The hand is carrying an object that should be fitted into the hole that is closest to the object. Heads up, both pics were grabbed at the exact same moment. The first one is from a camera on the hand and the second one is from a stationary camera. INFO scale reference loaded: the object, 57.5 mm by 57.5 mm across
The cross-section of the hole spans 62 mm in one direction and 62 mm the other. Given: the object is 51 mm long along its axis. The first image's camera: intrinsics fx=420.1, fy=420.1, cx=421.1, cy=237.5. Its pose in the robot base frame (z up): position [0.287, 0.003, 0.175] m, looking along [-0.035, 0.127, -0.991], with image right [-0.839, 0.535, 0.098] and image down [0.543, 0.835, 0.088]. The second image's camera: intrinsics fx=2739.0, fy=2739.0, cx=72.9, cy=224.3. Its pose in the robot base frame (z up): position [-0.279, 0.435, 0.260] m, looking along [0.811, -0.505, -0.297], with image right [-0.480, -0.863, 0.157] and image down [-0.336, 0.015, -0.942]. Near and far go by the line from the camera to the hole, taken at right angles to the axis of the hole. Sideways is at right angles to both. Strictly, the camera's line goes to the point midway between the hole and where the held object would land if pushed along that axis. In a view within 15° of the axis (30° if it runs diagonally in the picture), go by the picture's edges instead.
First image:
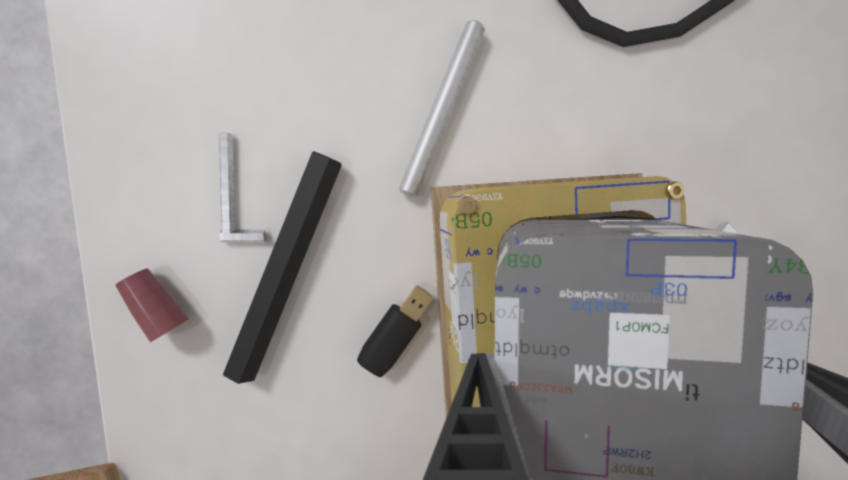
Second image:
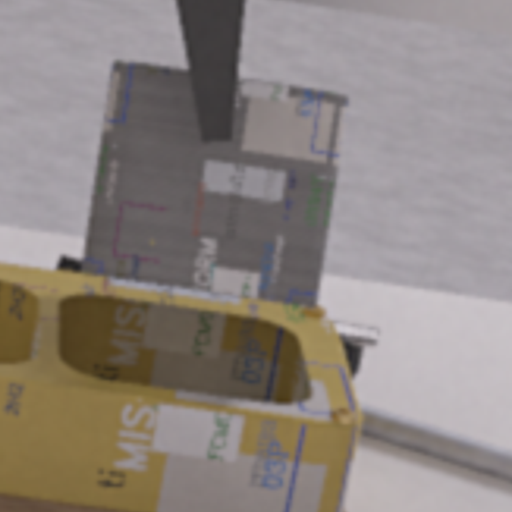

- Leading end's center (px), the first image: [589, 309]
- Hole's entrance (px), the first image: [585, 301]
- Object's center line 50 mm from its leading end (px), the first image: [638, 376]
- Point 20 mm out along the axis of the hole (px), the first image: [616, 316]
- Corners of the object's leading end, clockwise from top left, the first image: [498, 219], [694, 219], [683, 403], [497, 388]
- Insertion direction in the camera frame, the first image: [-0.10, -0.09, 0.99]
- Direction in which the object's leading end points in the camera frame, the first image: [0.19, -0.10, 0.98]
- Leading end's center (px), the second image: [195, 287]
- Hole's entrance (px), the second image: [182, 346]
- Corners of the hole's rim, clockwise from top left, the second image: [57, 287], [295, 322], [317, 411], [58, 373]
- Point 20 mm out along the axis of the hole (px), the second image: [196, 271]
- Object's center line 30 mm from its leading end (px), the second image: [214, 167]
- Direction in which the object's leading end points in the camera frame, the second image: [-0.15, 0.99, 0.01]
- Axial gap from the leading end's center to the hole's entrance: 13.9 mm
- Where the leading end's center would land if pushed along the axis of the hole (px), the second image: [186, 339]
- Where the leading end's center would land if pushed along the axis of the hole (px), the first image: [570, 299]

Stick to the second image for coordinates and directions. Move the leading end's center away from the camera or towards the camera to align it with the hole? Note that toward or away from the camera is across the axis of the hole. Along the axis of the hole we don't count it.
Towards

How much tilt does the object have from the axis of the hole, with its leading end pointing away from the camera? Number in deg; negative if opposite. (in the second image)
-17

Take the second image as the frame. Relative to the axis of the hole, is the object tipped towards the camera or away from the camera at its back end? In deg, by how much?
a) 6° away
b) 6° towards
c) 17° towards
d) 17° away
d

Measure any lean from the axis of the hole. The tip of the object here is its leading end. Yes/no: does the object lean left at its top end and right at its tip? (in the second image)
yes

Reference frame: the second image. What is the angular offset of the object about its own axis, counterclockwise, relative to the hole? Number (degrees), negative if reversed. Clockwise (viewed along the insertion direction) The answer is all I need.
-3

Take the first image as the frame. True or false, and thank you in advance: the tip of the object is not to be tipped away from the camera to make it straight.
True

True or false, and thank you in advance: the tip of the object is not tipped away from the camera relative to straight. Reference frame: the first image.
False
